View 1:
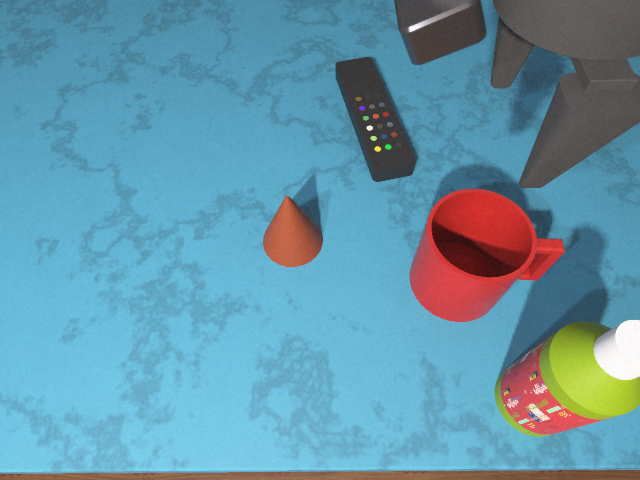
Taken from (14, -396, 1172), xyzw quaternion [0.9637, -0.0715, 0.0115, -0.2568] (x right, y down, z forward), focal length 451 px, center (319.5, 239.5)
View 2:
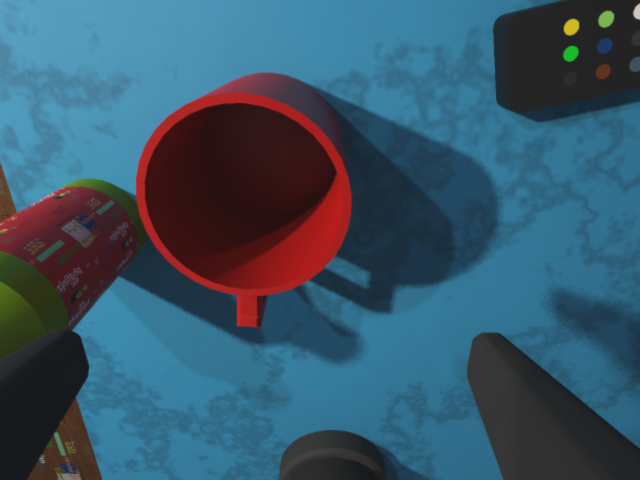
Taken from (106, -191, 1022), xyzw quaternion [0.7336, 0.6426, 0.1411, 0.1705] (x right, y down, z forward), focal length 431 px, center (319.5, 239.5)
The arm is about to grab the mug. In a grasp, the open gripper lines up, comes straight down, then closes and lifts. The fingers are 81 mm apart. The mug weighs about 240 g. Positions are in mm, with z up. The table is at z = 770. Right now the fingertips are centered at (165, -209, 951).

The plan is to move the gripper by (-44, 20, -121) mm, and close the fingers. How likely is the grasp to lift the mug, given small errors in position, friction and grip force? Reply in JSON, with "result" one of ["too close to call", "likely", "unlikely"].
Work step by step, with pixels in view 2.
Open fingertips: (237, 72) and (431, 72)
Their height above the table: 60 mm
Way in: a finger hits the mug at (218, 96).
Answer: {"result": "unlikely"}

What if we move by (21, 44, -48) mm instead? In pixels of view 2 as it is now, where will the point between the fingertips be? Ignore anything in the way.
(437, 292)

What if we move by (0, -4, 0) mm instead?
(256, 355)
